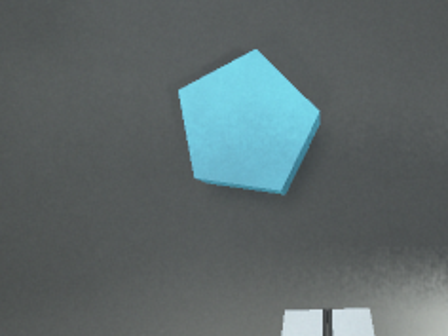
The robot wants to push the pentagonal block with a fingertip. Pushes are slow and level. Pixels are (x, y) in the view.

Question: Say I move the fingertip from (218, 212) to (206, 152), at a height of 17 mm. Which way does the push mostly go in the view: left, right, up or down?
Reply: up

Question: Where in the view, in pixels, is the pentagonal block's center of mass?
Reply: (250, 129)

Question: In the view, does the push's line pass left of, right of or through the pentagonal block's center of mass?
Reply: Left of it

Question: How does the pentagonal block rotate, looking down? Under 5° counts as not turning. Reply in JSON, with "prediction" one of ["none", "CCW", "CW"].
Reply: {"prediction": "CW"}
